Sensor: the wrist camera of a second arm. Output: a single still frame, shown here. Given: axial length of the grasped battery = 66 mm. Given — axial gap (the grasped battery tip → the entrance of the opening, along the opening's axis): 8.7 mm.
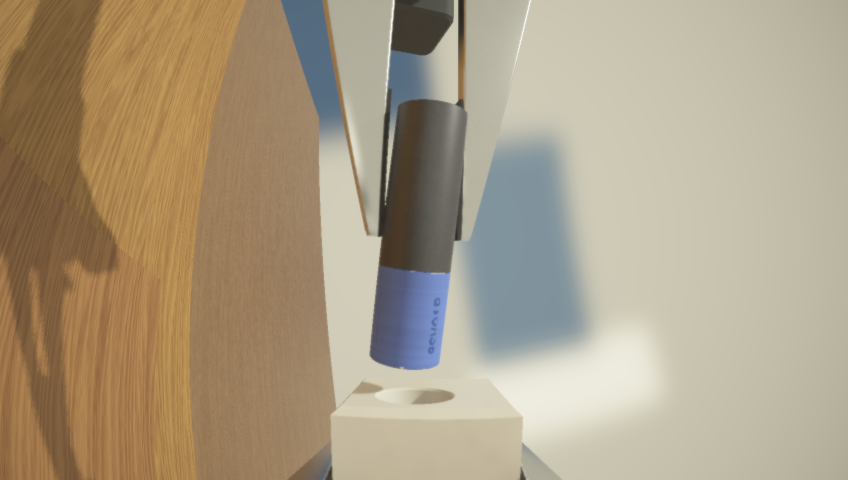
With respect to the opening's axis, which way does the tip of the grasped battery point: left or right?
Left
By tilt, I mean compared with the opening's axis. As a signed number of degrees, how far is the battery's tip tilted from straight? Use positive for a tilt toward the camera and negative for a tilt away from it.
-10°
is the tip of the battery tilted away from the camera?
yes
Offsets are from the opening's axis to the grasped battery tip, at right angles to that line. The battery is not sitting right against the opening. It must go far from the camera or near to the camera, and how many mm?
Near to the camera, by 4.4 mm.
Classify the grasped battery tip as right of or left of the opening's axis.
Left
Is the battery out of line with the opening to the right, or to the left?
left
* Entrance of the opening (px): [415, 395]
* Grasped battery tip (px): [404, 359]
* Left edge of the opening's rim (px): [377, 394]
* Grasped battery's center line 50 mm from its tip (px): [426, 166]
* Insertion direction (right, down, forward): [-0.01, 0.99, -0.17]
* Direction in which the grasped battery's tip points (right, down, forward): [-0.11, 0.99, 0.00]
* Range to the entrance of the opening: 10.3 cm
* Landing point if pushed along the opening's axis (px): [404, 391]
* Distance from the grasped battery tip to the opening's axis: 5.2 mm
